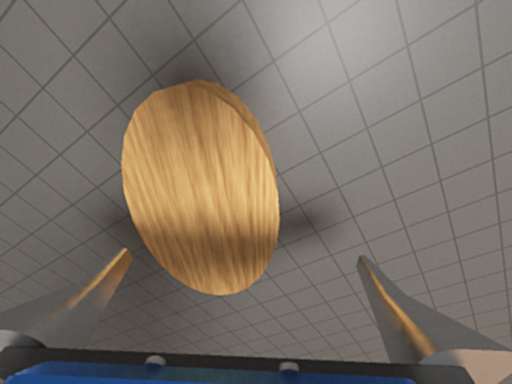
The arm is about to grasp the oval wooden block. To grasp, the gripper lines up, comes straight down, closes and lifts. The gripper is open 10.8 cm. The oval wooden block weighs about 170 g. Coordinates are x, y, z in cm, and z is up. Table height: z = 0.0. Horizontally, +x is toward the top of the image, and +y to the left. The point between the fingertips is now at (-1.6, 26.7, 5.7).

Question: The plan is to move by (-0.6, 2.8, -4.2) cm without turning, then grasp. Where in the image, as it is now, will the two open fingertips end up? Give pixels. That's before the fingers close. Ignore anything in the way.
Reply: (124, 212) and (287, 215)

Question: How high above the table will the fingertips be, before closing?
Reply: 1.6 cm

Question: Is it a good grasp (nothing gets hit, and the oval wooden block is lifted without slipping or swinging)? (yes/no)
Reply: yes
